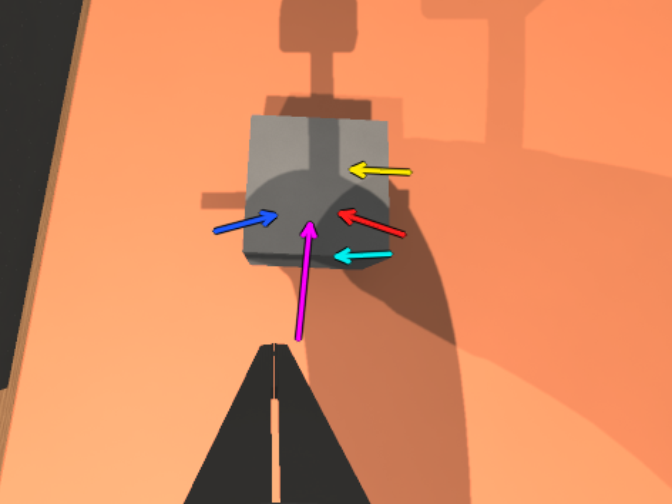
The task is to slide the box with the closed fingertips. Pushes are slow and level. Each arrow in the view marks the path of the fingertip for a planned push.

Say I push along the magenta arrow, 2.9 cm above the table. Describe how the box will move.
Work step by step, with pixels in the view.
The push goes from (298, 338) to (309, 224).
In the view, it goes mostly up.
The center of mass is at (311, 200). Projected to the push's height, it's at (310, 204).
The push's line passes through the center of mass.
Pushing up, through the center of mass, slides it with almost no turn.
Answer: It slides along with almost no turn.
